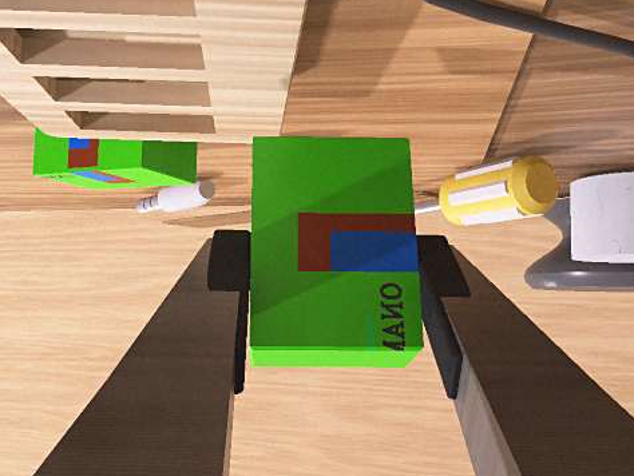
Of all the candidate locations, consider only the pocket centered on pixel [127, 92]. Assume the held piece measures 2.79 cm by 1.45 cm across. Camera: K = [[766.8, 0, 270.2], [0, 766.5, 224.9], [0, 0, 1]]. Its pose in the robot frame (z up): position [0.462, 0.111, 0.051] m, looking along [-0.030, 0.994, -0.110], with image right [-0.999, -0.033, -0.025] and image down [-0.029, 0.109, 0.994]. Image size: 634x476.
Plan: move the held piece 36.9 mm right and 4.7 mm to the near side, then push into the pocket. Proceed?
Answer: No. That move goes the wrong way. Tilt the held piece's tail end 15° to the far side, pivoting on its leading end. Shift the held piece 36.9 mm left and 4.7 mm to the near side. Then slide it straight in.

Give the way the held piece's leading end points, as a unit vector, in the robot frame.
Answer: [0.01, 0.26, -0.96]

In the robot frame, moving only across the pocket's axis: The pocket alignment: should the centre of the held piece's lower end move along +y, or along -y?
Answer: -y

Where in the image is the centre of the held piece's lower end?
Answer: (327, 154)

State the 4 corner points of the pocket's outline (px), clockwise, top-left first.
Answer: (31, 75), (207, 81), (211, 106), (55, 101)

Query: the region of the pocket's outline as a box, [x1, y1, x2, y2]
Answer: [31, 75, 211, 106]

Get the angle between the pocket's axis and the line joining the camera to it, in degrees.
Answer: 74

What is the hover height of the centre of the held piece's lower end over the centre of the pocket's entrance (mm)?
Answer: 8.9

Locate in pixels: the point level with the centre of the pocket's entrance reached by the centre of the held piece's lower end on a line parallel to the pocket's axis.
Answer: (328, 107)

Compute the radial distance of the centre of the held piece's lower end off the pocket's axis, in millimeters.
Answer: 37.2
